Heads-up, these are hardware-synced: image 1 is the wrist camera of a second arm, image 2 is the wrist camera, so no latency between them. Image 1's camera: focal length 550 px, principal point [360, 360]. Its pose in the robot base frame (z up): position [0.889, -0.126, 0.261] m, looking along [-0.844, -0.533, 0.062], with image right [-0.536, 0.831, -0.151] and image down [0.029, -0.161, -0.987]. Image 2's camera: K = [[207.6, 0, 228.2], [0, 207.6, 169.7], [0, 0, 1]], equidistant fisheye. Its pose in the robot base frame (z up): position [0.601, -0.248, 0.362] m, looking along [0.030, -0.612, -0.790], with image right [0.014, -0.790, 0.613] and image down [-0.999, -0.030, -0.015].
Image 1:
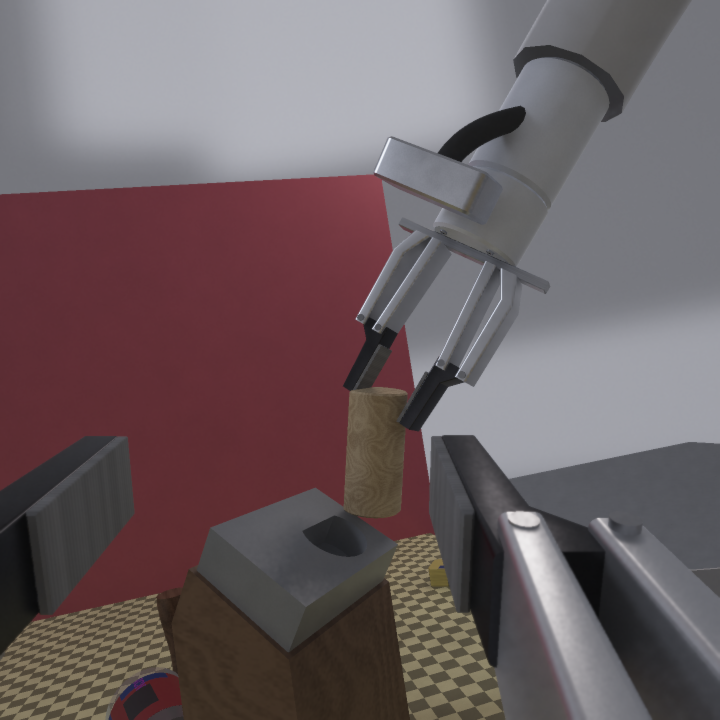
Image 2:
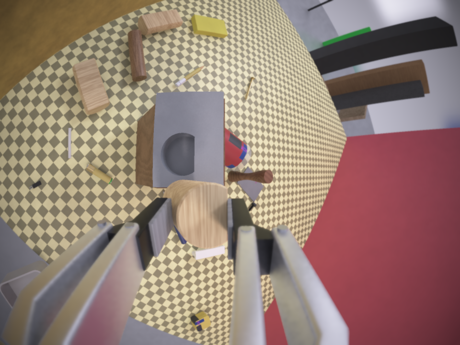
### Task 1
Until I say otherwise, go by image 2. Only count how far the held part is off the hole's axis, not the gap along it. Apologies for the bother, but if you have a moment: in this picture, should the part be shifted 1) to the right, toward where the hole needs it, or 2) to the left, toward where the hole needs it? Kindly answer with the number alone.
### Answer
2
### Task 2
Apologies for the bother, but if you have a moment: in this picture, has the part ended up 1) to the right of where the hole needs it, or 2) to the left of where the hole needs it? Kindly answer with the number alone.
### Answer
1
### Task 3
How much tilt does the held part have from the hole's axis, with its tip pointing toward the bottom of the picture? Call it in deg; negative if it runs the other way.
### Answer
0
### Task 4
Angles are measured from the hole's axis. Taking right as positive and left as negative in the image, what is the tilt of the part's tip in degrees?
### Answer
-19°
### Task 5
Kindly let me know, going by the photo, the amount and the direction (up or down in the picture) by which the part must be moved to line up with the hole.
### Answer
Up, 44 mm
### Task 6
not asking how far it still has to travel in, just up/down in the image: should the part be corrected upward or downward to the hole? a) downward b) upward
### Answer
b
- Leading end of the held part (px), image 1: [370, 508]
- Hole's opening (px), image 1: [334, 533]
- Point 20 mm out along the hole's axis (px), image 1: [345, 505]
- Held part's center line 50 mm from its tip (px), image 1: [374, 434]
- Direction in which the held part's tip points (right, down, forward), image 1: [-0.05, 1.00, 0.07]
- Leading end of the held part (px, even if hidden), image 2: [183, 200]
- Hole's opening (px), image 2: [181, 154]
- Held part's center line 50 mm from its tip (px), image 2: [197, 209]
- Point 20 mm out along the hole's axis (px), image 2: [178, 151]
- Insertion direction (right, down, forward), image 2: [-0.08, 0.02, 1.00]
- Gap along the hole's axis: 4 mm
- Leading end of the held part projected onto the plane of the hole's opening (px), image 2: [183, 200]
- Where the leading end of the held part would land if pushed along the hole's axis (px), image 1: [369, 512]
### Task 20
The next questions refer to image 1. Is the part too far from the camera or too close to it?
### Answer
Too far from the camera, by 42 mm.
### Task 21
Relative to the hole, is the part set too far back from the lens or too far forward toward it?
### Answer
Too far back from the lens, 42 mm.
